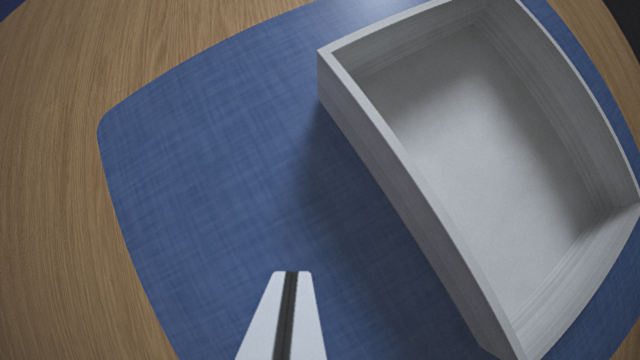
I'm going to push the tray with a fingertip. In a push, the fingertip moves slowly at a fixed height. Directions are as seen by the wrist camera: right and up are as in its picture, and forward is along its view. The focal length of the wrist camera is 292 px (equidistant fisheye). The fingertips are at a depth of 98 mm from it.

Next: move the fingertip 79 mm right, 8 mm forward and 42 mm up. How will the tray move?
It slides along with almost no turn.
